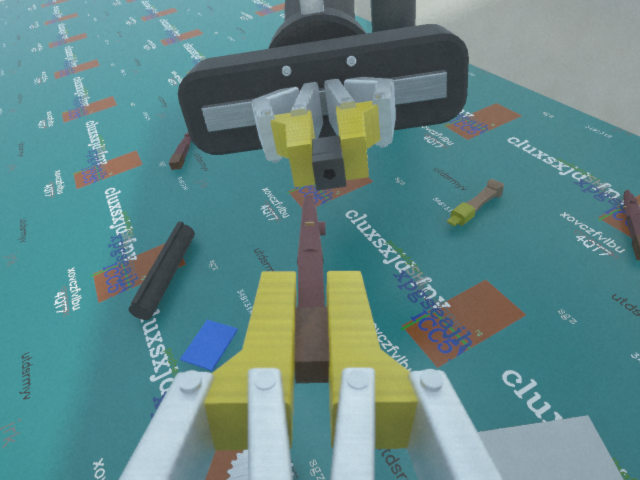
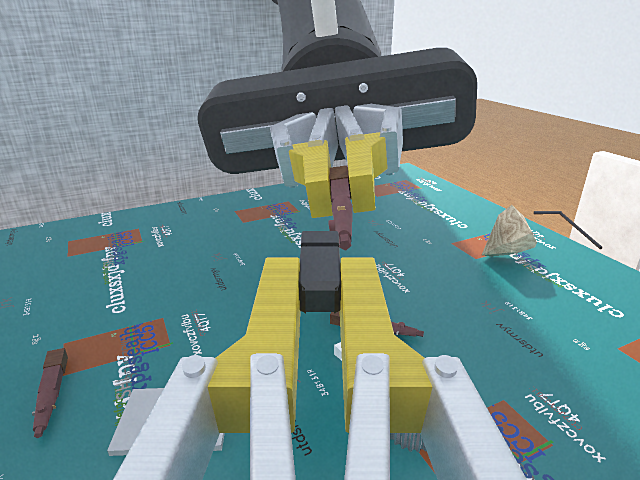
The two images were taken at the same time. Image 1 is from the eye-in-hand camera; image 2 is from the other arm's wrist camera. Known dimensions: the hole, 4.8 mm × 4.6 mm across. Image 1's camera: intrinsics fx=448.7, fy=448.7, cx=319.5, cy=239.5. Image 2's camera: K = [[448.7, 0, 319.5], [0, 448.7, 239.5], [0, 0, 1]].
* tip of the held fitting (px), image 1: [309, 198]
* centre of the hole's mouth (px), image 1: [329, 174]
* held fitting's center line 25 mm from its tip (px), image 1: [310, 248]
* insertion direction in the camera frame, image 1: [-0.02, -0.55, 0.83]
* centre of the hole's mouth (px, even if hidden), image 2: [319, 246]
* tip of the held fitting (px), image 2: [345, 245]
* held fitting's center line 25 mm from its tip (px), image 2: [342, 214]
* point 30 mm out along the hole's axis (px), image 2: [319, 195]
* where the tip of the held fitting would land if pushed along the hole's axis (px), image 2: [345, 258]
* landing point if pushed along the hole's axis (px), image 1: [309, 189]

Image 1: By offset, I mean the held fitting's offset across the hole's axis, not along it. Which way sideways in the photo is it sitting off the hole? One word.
left

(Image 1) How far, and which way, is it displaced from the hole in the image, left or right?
8 mm left

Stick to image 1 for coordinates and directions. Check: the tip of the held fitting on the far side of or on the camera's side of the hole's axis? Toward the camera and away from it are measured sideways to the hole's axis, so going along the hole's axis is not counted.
far side

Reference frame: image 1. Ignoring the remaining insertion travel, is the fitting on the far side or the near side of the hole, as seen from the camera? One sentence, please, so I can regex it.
It is on the far side.

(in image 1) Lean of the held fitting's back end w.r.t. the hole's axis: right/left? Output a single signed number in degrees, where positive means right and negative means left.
0

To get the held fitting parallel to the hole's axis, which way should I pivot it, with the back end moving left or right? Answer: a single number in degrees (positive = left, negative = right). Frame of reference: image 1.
0

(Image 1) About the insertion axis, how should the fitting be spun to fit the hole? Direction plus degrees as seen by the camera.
CCW 9°

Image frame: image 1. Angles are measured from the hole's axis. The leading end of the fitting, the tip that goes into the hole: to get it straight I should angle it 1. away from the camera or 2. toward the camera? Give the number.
1

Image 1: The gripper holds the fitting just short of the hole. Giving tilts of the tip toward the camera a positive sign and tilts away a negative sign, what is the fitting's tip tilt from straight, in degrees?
+10°
